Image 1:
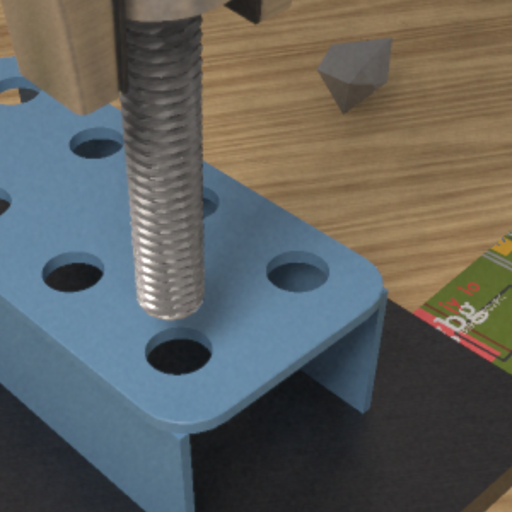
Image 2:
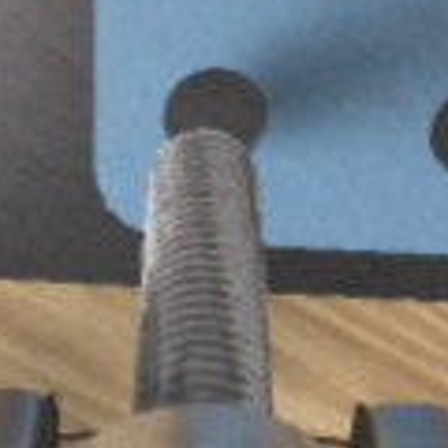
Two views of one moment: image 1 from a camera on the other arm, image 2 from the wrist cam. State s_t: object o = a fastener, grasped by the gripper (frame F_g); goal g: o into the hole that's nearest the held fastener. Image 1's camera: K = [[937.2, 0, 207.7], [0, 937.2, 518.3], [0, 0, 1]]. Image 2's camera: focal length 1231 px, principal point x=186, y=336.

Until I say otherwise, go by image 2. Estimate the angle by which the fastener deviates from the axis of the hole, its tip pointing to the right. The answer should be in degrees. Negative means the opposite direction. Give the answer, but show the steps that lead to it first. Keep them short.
Tip at x=203, y=175
50 mm back along its center line: x=203, y=387
If it were straight, that would be at x=202, y=374
The difference has a component of 0.2 px to the right
At about 8.84 px/mm, that's 0.2 / 8.84 = 0.0 mm
Its back end leans asin(0.0 / 50) = 0° that way
Final answer: 0
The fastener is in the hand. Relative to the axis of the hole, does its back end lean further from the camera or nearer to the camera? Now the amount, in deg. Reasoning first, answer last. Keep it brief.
If it were straight, the fastener would be seen about 26° from end-on
It's seen about 28° from end-on
Its back end leans 28 - 26 = 2° further from the camera, so its tip points nearer to the camera
Final answer: Further, 2°
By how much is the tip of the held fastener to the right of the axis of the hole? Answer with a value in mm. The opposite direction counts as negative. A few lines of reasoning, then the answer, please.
Tip at x=203, y=175, hole at x=216, y=118
Gap along the axis ≈ 18.6 mm
Pushed straight in, it lands at x=204, y=123
Its miss has a component of 11.9 px to the left
Scale that way ≈ 6.3 px/mm
Offset = 11.9 / 6.3 = 1.9 mm
Final answer: -1.9
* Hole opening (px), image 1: x=178, y=350
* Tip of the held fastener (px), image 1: x=170, y=297
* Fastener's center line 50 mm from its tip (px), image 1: x=161, y=95
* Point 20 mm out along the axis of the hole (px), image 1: x=173, y=287
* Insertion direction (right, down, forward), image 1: [0.03, 0.59, 0.81]
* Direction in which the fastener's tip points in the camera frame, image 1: [0.00, 0.57, 0.82]
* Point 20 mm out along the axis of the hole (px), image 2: x=216, y=174
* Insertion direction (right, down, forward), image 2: [0.01, -0.56, 0.83]
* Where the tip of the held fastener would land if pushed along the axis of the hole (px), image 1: x=175, y=356
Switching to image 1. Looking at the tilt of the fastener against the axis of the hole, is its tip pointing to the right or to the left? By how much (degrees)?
Left, 1°
